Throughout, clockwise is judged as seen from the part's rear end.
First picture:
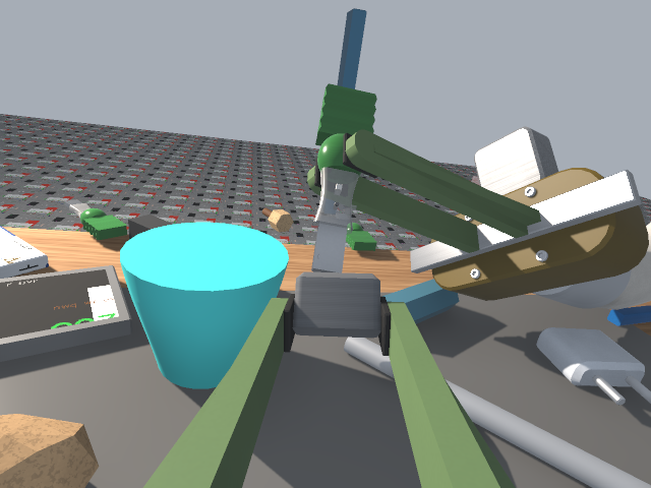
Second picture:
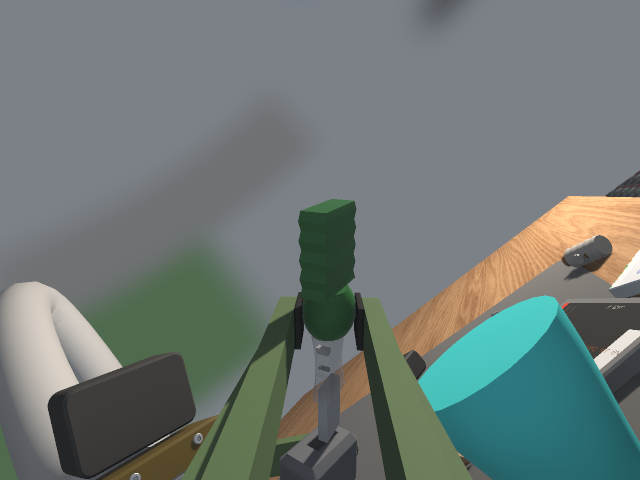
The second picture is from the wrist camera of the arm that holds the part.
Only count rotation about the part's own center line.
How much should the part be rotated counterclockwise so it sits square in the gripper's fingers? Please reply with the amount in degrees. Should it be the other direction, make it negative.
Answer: 26
